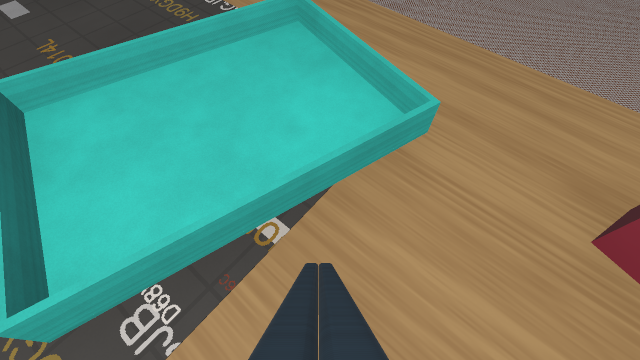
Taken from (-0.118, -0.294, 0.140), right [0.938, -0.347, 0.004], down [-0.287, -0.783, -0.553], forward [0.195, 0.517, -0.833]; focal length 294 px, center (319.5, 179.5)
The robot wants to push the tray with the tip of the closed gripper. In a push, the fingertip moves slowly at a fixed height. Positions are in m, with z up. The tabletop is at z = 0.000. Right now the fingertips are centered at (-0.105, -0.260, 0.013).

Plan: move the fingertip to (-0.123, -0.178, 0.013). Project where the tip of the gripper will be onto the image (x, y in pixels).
(238, 147)

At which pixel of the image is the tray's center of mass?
(217, 116)

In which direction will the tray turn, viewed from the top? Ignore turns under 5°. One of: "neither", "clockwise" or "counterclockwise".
neither

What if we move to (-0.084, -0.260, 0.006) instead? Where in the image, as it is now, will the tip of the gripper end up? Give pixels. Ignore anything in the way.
(361, 260)

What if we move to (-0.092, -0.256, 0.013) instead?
(343, 255)

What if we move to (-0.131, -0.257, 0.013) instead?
(259, 289)

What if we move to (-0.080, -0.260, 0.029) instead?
(377, 239)

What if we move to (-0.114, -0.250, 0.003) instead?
(293, 265)
